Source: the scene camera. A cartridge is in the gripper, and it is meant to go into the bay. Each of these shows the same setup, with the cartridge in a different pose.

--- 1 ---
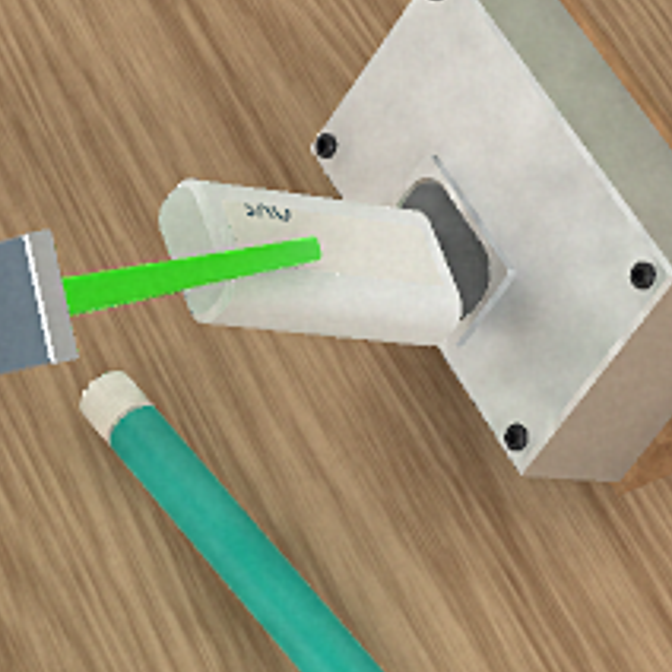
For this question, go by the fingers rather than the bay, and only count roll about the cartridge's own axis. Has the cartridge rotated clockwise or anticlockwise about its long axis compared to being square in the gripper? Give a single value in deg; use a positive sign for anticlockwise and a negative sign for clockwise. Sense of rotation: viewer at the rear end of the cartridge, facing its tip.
25
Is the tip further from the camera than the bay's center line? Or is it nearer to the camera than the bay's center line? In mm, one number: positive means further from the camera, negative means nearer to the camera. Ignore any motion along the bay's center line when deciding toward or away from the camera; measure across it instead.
-8.2
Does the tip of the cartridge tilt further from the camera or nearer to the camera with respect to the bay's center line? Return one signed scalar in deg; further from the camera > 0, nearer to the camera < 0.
0
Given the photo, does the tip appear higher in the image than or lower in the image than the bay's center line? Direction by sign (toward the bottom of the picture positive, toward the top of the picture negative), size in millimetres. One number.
6.4
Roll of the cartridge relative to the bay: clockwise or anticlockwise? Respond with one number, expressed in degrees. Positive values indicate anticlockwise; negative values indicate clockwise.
-12
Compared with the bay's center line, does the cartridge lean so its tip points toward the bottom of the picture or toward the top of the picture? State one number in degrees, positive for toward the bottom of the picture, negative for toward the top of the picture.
0

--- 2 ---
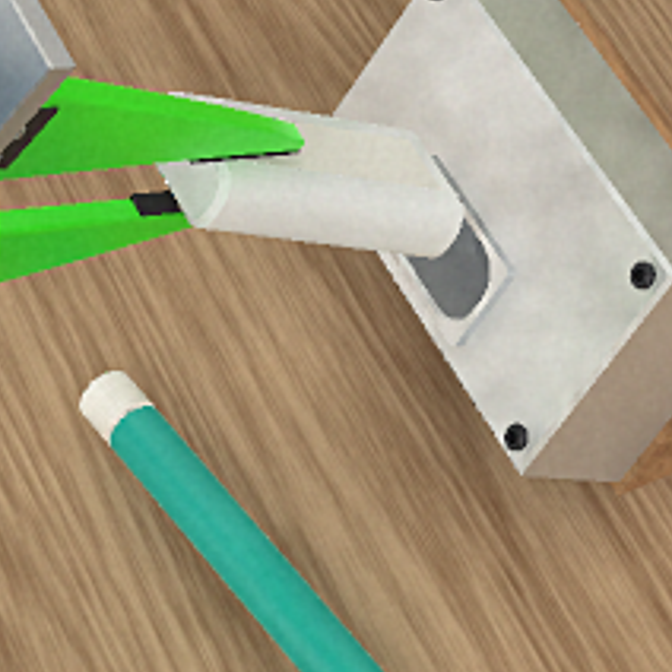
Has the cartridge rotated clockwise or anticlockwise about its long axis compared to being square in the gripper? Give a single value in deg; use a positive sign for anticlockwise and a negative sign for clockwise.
10
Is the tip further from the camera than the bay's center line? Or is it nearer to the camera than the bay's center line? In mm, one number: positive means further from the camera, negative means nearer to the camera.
-15.9
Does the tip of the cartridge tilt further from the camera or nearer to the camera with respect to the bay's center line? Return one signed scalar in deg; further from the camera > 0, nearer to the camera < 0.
0
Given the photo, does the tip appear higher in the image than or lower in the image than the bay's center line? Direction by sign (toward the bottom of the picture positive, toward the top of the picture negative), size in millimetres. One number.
-10.9
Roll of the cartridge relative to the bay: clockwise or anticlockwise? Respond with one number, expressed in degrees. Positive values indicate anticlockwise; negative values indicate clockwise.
-1
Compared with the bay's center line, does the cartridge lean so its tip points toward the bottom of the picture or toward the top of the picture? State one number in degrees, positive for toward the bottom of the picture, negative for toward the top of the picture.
0

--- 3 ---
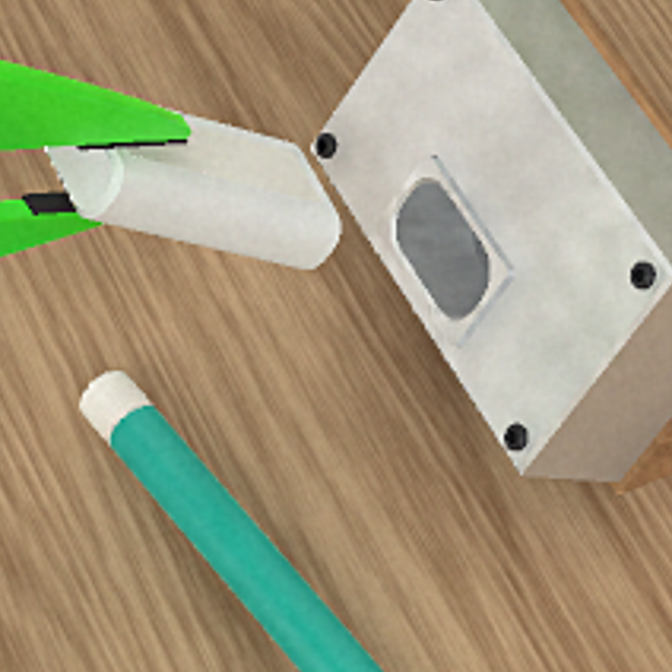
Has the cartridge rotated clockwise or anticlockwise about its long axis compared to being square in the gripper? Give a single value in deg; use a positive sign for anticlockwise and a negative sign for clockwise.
0
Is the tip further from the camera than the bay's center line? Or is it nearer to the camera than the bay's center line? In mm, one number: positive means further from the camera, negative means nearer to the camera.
7.2
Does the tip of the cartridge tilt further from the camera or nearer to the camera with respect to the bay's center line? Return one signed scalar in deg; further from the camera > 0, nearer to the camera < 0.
4
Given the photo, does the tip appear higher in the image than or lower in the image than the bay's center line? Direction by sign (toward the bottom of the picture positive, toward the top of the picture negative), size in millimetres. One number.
-5.0
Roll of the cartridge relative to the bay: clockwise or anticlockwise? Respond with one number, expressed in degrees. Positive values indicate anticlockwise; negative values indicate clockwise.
-3
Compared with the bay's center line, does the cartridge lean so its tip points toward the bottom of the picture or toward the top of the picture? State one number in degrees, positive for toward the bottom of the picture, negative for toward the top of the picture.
5
